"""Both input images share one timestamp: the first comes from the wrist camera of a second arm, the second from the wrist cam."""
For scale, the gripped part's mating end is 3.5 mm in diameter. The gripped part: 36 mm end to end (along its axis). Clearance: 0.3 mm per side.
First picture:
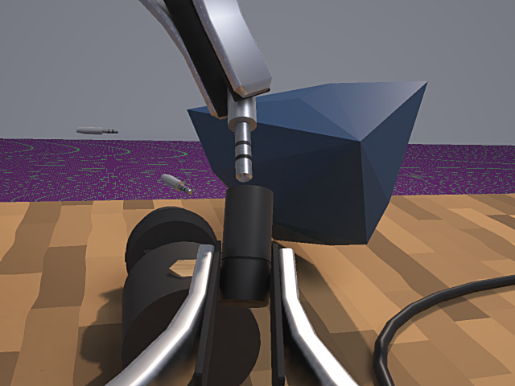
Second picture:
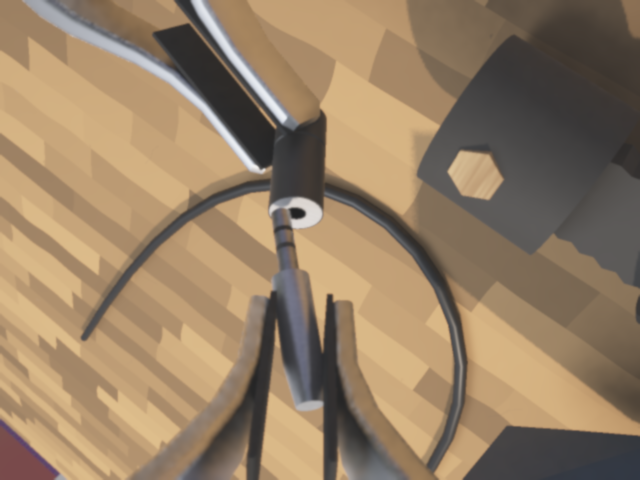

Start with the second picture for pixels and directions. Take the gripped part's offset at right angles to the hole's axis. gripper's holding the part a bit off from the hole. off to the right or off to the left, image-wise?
to the left
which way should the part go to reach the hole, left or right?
right
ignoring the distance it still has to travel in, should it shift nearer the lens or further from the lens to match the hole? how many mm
further from the lens, 2.6 mm
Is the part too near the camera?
Yes
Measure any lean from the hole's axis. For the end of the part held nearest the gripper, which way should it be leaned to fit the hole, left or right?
left
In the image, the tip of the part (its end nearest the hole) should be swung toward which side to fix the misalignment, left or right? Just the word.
right
